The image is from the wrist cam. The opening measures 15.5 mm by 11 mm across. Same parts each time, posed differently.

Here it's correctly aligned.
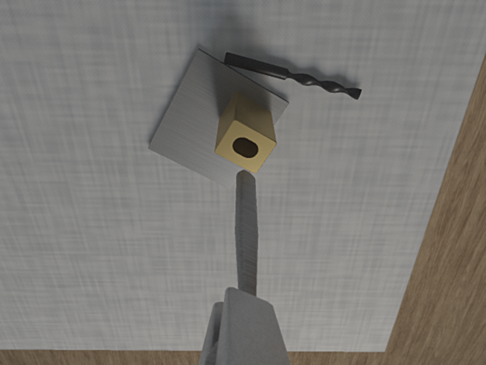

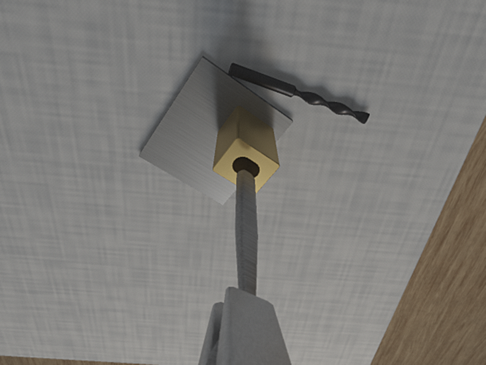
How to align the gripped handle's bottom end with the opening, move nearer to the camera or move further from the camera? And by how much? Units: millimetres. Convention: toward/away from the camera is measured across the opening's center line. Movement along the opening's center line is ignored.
Further, 2.6 mm

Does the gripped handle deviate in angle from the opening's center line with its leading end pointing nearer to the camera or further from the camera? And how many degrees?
0°

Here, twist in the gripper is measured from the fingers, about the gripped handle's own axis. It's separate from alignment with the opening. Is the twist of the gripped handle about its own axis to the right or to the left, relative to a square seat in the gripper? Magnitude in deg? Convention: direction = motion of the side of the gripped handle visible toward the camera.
Right, 5°

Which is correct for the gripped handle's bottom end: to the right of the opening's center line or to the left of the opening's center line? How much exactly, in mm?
Left, 0.2 mm
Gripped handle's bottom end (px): (245, 173)

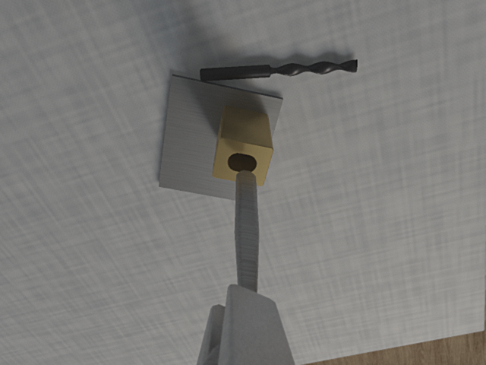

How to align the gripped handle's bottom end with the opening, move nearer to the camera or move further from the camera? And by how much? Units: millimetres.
Nearer, 0.5 mm

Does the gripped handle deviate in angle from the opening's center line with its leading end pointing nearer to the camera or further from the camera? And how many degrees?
0°

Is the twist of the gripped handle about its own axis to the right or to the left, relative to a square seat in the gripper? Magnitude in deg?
Left, 18°

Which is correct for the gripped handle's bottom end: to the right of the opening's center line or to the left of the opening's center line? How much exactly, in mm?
Right, 1.9 mm
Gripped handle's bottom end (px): (246, 173)

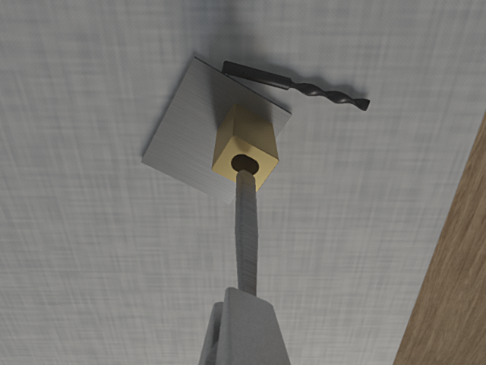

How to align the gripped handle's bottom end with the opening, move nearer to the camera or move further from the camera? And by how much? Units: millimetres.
Further, 0.2 mm

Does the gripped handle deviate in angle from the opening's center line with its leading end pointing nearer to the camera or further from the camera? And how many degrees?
0°

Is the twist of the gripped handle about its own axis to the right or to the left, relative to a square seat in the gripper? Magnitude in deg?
0°

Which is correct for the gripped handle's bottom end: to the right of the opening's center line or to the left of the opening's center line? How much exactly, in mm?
Right, 0.3 mm
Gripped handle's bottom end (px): (245, 173)

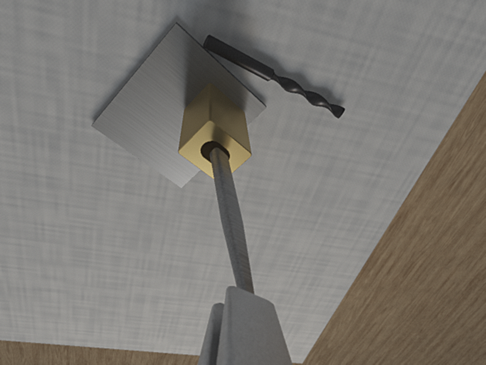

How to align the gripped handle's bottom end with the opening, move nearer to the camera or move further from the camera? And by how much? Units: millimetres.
Further, 1.7 mm

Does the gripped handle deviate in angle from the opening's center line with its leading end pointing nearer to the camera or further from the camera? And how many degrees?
Nearer, 5°

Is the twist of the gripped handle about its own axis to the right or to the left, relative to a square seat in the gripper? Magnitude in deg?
Right, 14°

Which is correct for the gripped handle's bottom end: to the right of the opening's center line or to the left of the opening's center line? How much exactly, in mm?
Right, 1.5 mm
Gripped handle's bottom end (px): (218, 151)

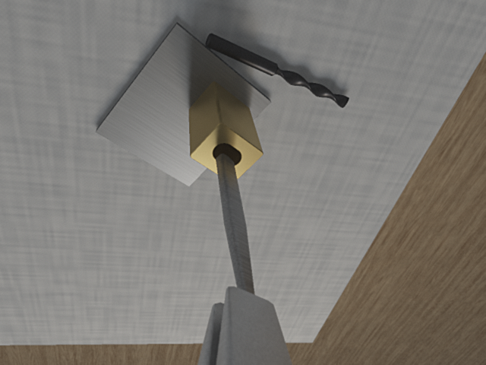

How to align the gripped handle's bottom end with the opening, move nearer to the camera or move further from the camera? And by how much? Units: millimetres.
Nearer, 1.1 mm

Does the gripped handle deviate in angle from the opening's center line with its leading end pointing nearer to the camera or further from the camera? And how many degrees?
0°

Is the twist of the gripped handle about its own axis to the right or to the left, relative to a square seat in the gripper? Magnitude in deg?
Right, 11°

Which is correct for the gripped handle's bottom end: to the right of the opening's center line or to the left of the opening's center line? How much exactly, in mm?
Left, 1.6 mm
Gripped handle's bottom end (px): (224, 157)

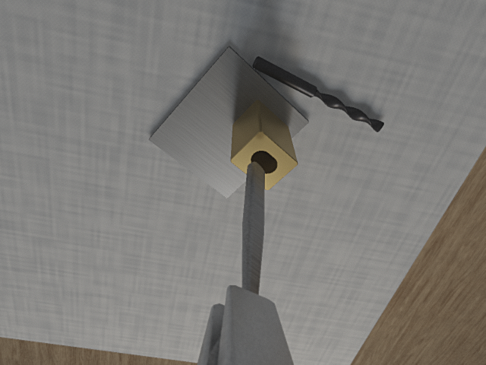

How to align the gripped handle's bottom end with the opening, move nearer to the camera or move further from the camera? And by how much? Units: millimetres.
Further, 4.7 mm

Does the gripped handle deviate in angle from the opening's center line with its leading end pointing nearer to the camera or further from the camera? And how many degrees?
Nearer, 2°

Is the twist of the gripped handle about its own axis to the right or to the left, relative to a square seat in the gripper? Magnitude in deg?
Right, 14°

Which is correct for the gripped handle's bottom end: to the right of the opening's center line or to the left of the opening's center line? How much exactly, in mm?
Left, 4.2 mm
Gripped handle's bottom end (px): (256, 166)

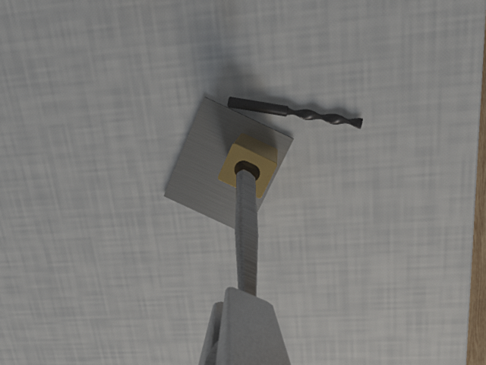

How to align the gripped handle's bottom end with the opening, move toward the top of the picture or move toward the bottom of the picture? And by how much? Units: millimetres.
Down, 5.5 mm

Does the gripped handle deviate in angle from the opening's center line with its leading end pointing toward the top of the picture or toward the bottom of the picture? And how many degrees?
Up, 17°

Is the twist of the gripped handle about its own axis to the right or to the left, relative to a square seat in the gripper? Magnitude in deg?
0°

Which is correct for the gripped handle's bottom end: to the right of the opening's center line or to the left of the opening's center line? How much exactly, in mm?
Right, 1.9 mm
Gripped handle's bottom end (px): (245, 173)
